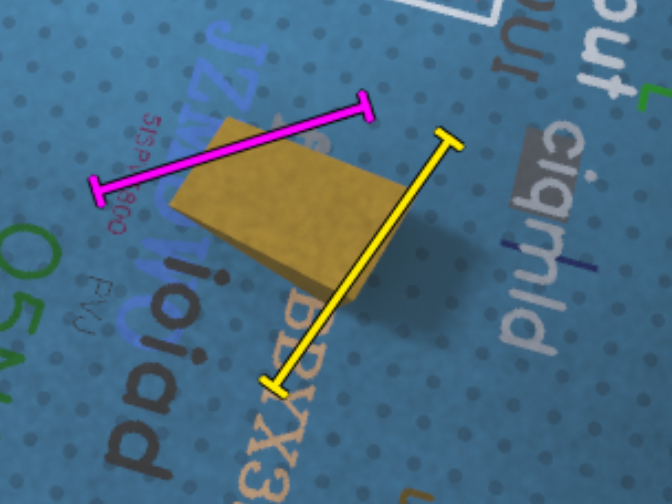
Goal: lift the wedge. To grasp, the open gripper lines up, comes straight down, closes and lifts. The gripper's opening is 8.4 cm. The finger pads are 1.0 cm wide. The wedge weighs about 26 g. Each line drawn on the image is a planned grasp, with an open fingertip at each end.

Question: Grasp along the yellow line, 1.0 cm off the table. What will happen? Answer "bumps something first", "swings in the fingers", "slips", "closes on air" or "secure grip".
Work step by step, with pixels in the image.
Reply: Open fingertips: (273, 387) and (449, 139)
Way in: clear.
The fingers overlap it by 2.0 cm from their tips.
Width at the pads: 3.0 cm
Once gripped, the pads press on it head-on.
Weight: about 26 g
Center of mass: (306, 219), 1.9 cm horizontally from the middle of where it's gripped
The pads can hold that.
Answer: secure grip
